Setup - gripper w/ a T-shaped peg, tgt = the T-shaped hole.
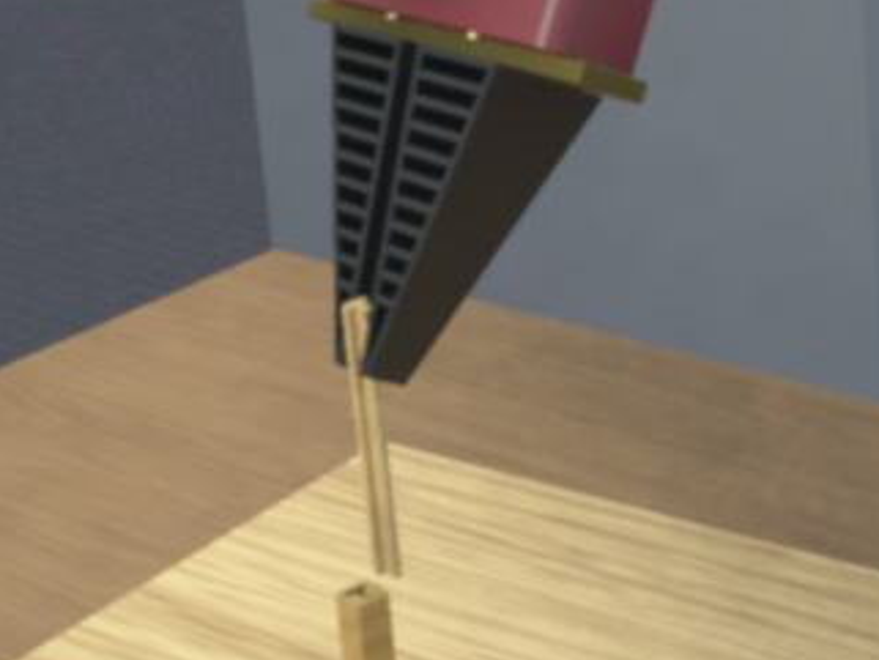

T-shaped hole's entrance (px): [361, 592]
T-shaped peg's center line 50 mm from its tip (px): [372, 405]
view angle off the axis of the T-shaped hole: 62°
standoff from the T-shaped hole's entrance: 1.9 mm
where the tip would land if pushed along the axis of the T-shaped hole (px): [392, 579]
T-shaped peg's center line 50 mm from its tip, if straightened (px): [373, 403]
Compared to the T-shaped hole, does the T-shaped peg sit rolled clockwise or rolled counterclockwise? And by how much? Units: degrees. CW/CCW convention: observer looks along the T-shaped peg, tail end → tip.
Unclear from this view: probably between 44° clockwise and 6° counterclockwise. A closer look or another angle would help.
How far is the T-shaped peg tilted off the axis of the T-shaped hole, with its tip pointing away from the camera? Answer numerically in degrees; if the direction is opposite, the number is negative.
2
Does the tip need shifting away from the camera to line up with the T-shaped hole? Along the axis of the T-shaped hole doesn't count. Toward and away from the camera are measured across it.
no
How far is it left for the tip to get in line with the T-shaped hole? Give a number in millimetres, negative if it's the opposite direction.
8.5
